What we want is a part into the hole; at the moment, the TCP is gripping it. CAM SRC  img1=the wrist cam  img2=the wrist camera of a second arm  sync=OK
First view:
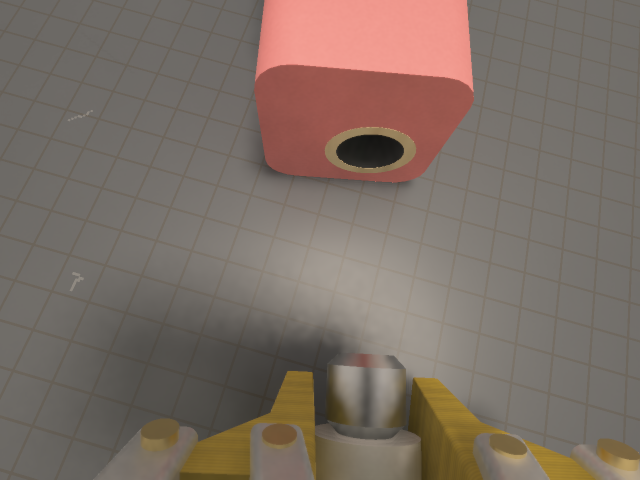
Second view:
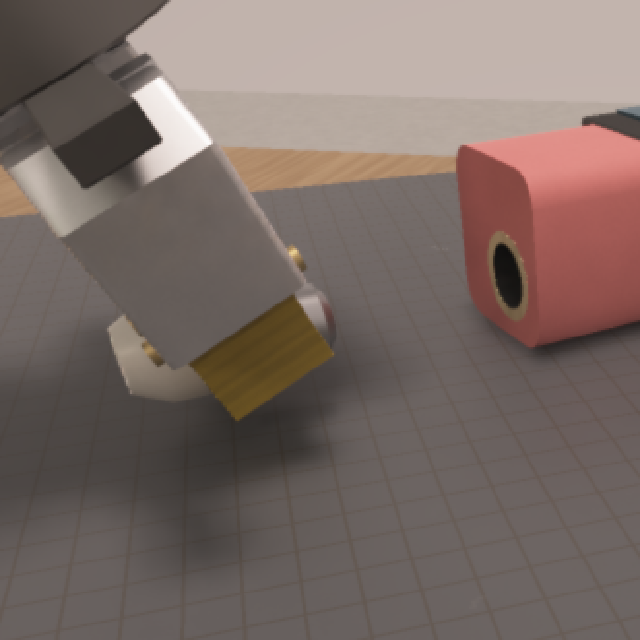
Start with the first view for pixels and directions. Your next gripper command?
It's lined up and straight, so guide it straight in.
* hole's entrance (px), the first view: x=369, y=152
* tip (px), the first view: x=366, y=353
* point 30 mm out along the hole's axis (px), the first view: x=367, y=283
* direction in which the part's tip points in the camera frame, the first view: [0.06, -0.96, 0.28]
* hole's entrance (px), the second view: x=507, y=276
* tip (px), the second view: x=327, y=316
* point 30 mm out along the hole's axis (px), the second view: x=387, y=303
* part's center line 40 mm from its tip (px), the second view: x=132, y=359
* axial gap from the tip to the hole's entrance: 43.7 mm
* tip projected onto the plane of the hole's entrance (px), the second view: x=507, y=276
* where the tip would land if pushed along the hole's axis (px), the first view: x=369, y=152
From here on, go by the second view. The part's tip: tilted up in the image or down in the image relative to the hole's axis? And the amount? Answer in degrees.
0°
